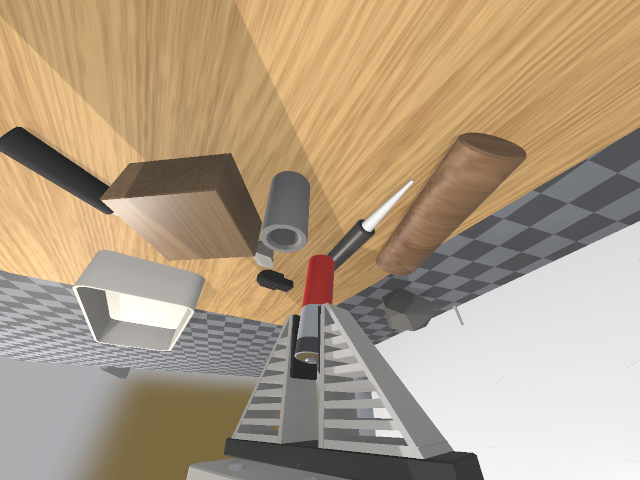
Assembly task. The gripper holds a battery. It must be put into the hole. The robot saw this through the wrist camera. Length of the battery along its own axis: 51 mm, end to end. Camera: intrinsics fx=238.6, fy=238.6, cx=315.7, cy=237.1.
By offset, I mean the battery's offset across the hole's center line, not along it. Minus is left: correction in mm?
-21 mm

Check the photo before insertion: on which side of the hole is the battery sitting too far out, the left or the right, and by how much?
The right, 21 mm

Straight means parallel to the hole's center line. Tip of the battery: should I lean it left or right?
Left.

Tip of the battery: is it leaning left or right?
Right.

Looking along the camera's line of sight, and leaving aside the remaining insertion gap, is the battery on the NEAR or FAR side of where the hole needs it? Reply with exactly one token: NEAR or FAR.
FAR

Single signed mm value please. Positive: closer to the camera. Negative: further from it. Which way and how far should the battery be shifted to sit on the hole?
14

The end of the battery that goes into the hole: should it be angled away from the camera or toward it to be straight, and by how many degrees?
Toward the camera, 5°
